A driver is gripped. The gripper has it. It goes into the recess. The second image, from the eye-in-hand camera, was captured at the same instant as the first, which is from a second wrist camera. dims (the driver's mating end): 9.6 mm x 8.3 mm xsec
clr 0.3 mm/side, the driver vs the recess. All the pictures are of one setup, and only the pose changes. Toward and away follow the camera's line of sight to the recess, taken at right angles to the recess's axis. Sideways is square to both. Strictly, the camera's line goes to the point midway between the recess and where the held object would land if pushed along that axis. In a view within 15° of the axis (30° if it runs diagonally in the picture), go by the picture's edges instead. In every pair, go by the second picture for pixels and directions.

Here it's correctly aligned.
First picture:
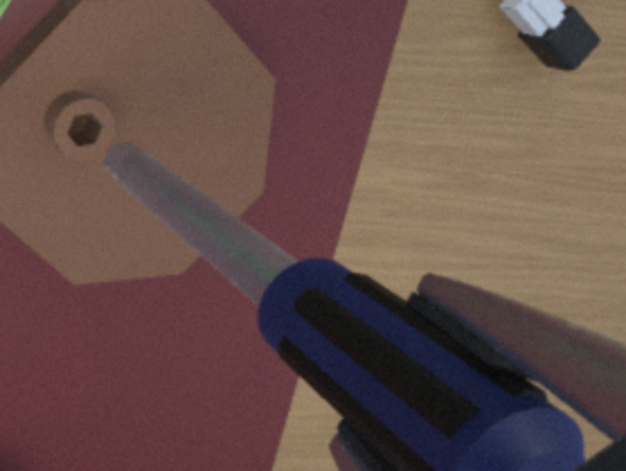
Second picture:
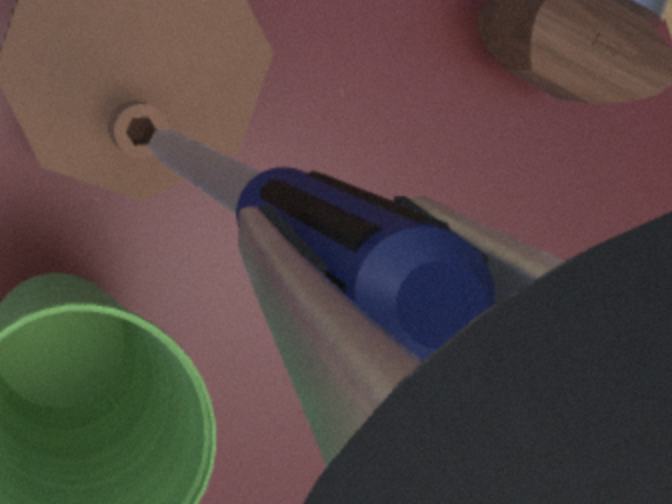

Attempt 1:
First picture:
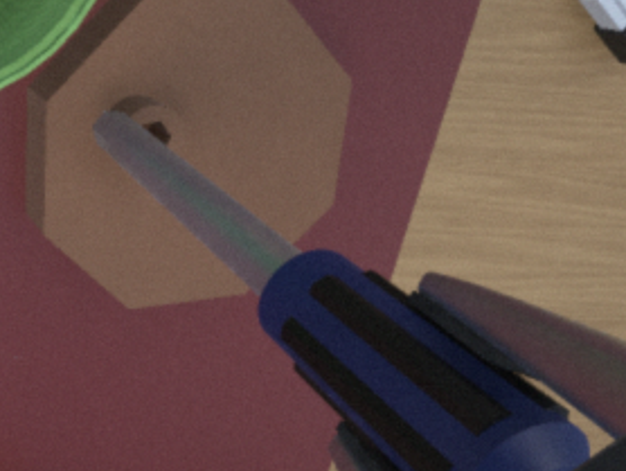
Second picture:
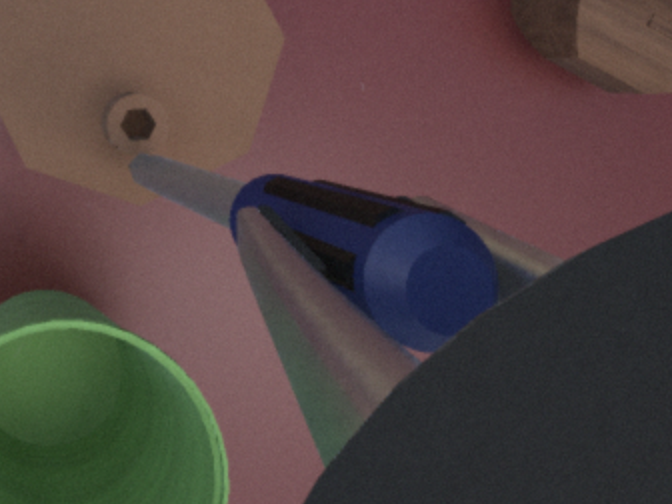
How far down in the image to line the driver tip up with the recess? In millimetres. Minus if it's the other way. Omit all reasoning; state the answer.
-12.3
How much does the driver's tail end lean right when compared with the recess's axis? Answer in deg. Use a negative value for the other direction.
3
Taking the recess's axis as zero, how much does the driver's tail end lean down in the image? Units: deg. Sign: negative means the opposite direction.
-2

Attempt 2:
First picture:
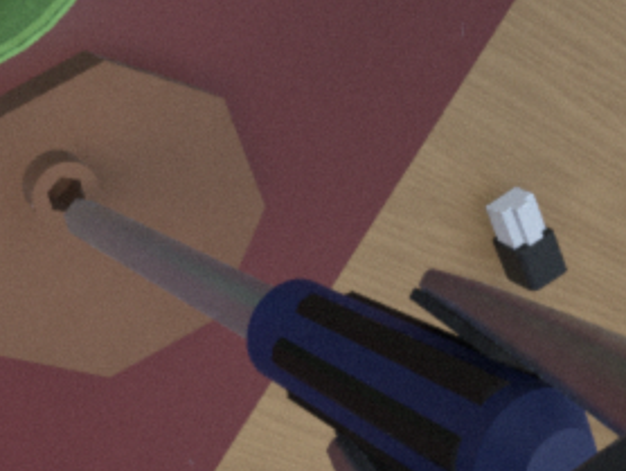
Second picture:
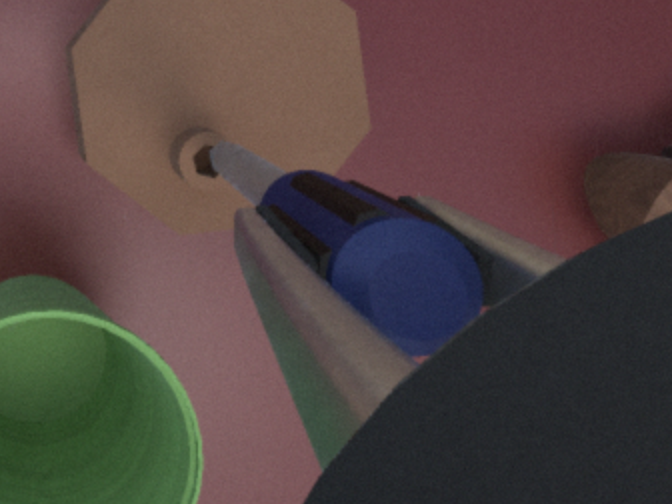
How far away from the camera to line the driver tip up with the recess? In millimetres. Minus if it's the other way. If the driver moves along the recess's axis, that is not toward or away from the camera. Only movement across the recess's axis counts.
-0.7
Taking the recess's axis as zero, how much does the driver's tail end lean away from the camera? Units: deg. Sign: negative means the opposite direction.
-9
